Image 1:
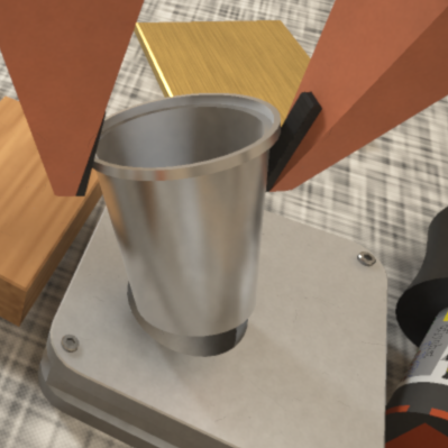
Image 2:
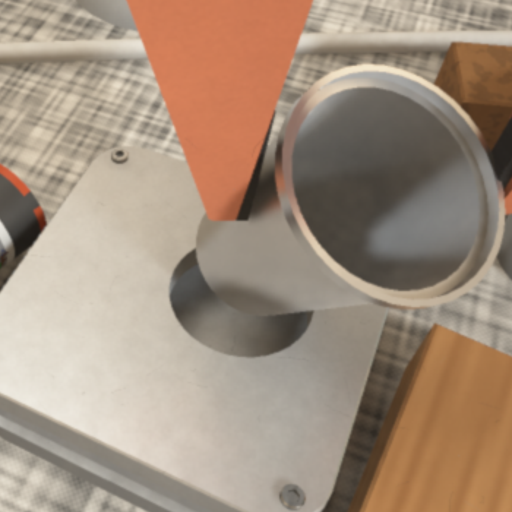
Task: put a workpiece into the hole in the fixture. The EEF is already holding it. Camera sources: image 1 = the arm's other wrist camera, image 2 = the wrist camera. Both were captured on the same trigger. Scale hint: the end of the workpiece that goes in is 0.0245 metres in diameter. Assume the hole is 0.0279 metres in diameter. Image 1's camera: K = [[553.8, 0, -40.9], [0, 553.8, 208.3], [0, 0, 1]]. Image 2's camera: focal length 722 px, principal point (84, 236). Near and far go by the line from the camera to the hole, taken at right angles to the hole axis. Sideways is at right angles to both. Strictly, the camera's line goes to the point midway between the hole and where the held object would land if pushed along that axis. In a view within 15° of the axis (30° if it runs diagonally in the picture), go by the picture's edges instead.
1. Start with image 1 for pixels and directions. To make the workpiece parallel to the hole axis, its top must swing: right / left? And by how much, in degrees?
right, 28 deg
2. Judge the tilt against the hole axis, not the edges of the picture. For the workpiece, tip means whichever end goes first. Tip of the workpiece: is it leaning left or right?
Right.
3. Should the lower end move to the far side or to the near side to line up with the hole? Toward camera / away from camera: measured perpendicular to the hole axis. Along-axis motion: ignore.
far side
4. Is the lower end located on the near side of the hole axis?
yes
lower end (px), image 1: (193, 298)
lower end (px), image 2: (256, 251)
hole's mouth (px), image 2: (240, 294)
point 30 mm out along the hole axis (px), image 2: (264, 191)
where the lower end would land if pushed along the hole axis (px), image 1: (181, 316)
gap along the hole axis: 8 mm
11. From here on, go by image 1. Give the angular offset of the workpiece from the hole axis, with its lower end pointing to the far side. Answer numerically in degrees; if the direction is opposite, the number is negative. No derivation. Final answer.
-7
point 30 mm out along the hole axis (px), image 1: (237, 223)
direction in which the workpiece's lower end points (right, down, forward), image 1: [0.27, 0.86, 0.44]
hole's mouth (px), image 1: (186, 301)
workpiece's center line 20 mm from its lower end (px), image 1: (184, 221)
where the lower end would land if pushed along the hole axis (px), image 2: (249, 277)
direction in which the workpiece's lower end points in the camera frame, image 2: [-0.25, 0.26, 0.93]
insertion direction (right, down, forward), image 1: [-0.02, 0.64, 0.77]
